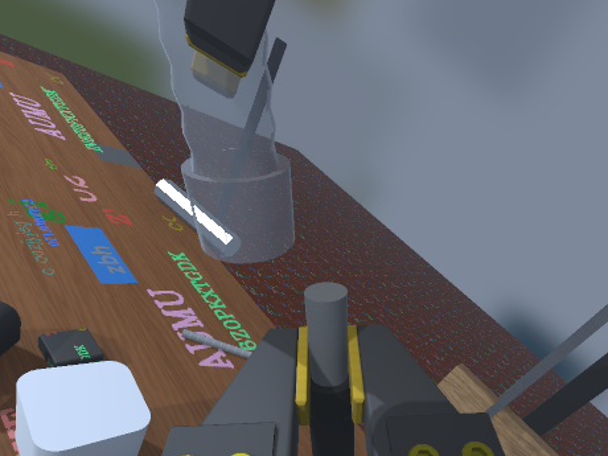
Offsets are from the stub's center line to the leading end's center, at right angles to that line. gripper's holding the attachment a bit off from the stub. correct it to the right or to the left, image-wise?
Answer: to the right
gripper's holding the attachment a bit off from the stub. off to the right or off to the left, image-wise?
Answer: to the left
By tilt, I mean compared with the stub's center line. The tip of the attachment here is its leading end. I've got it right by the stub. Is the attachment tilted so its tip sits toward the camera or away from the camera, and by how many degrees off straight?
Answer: Tip away from the camera, 8.3°
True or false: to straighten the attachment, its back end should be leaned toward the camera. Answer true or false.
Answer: false
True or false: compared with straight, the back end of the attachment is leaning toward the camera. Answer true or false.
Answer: true
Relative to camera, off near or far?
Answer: Far
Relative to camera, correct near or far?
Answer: Near
